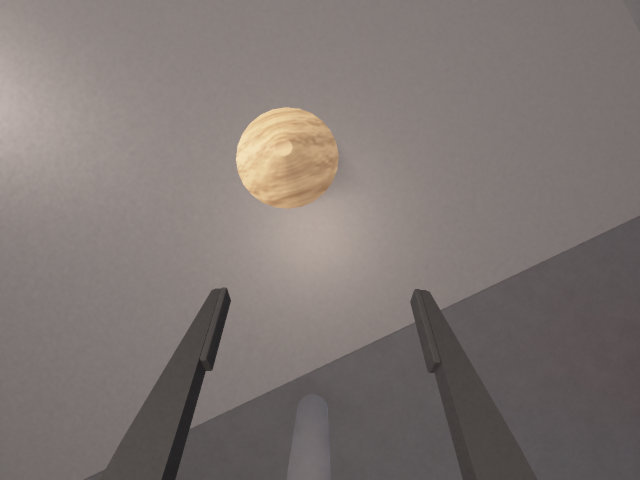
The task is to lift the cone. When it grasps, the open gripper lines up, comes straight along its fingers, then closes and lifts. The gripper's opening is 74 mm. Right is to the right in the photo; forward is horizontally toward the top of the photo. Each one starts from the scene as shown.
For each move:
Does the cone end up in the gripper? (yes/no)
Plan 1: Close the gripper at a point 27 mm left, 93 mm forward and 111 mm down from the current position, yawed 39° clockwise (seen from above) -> no
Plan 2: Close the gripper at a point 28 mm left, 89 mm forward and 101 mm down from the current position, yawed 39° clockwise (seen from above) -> no
